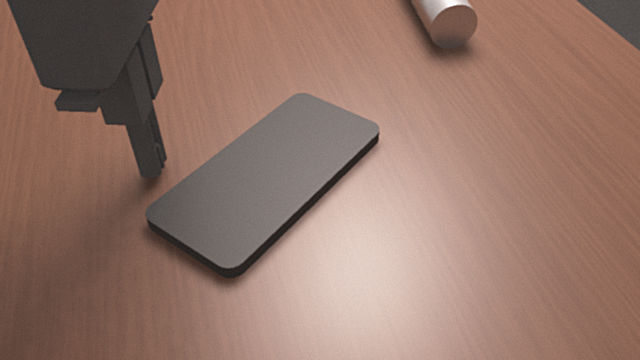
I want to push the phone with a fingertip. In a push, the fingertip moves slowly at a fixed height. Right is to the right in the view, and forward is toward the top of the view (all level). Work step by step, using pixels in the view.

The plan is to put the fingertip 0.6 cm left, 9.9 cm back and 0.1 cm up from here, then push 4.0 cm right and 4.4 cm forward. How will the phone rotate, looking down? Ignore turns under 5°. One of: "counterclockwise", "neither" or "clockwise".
Center of mass: (271, 172)
Path: (105, 290) to (192, 227)
The line of the push goes through the center of mass.
That leaves almost no lever to turn it.
Answer: neither
